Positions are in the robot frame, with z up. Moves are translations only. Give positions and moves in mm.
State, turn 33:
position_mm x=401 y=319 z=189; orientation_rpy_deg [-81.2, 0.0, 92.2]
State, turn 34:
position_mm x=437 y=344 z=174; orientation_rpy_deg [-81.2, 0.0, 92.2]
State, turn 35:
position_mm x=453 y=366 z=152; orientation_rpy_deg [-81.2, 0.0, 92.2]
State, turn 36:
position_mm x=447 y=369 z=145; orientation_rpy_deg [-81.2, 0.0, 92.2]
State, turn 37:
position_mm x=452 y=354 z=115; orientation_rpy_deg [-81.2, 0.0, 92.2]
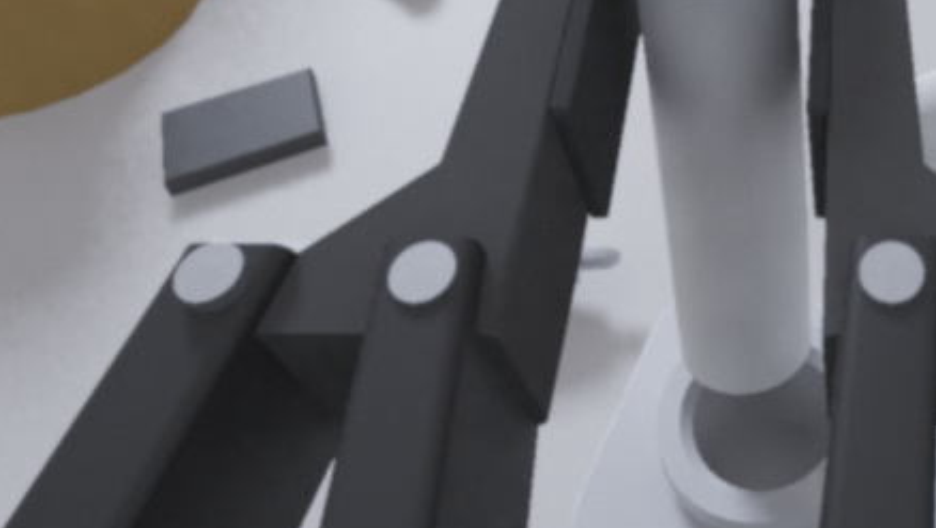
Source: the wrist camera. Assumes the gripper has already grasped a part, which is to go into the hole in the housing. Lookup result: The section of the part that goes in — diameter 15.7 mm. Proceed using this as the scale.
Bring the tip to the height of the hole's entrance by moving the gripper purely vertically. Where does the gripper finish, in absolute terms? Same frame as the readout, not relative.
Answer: x=452 y=354 z=111
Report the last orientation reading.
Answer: [-81.2, 0.0, 92.2]
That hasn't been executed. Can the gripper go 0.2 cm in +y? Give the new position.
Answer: x=452 y=356 z=115
